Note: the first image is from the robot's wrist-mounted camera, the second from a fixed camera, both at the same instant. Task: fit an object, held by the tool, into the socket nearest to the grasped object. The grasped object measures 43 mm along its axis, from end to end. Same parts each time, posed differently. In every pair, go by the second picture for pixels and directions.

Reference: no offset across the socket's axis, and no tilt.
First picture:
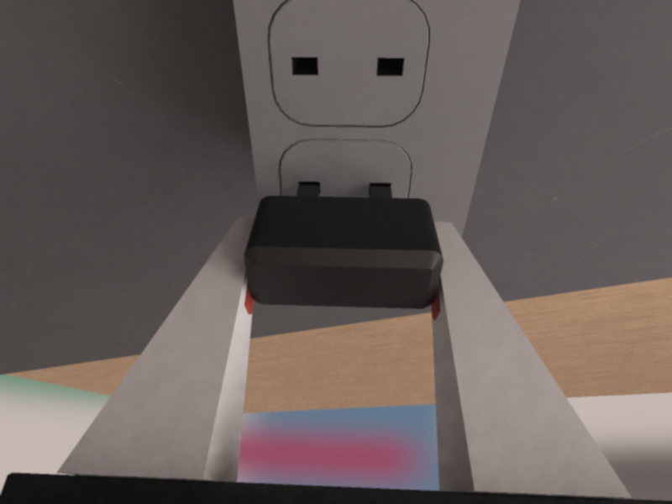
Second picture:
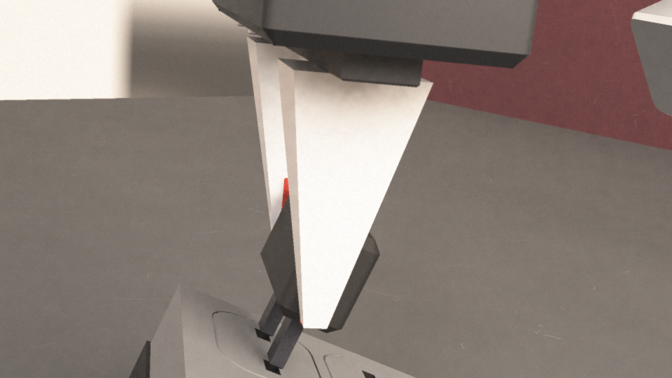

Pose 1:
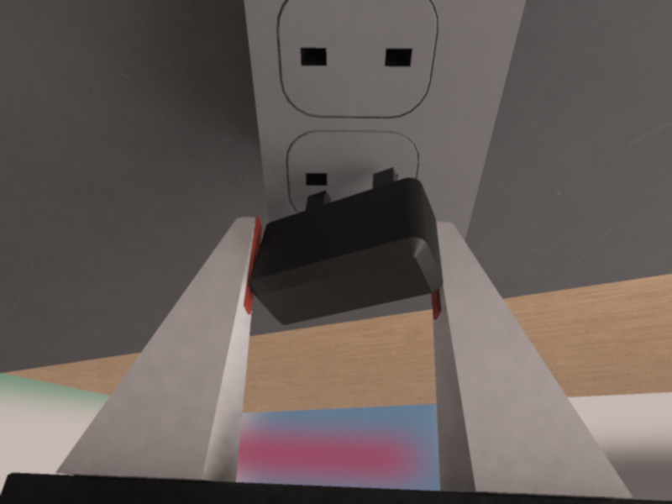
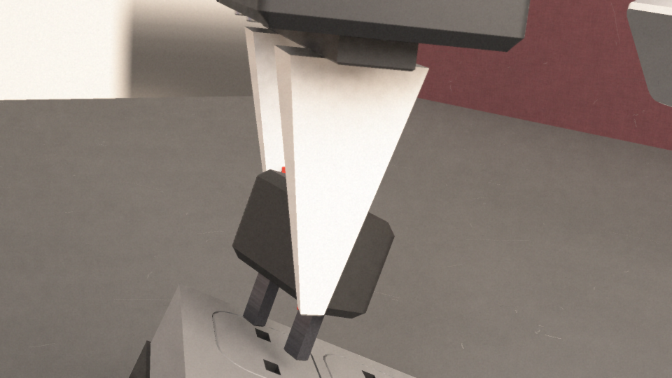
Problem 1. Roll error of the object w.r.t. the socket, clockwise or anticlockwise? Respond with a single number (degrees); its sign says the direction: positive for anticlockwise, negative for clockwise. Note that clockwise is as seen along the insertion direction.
25
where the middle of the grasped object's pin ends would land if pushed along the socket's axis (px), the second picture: [267, 350]
